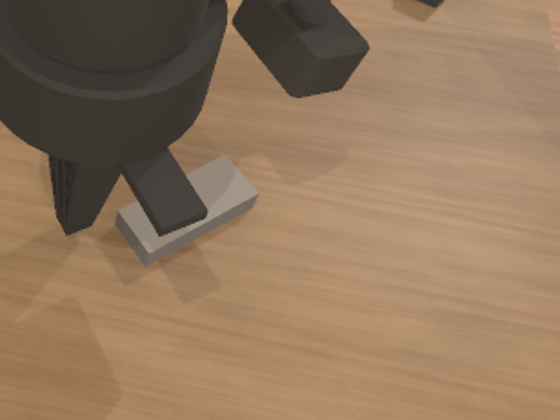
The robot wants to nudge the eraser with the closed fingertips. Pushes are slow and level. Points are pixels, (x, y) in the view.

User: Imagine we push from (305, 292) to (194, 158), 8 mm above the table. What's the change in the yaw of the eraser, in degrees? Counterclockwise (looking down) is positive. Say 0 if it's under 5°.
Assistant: 54
